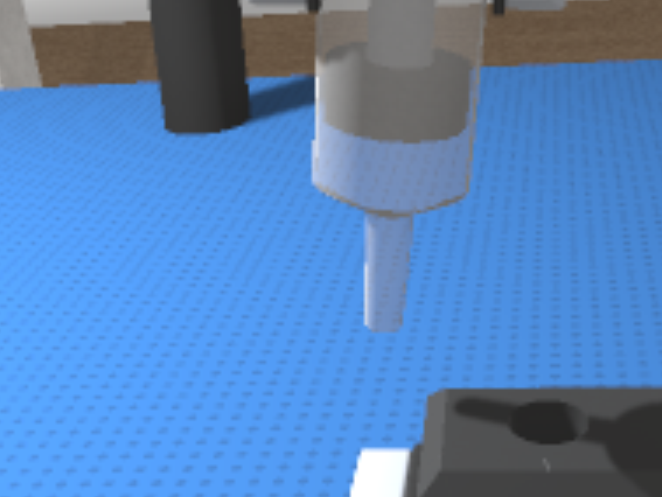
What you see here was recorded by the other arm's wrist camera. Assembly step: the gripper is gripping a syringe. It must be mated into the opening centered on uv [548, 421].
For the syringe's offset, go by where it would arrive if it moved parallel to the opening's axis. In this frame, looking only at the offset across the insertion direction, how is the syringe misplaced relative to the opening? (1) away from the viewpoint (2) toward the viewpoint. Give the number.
1
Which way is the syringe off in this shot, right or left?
It's off to the left.
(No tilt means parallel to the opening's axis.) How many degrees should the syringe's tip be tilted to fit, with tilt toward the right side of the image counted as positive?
6°
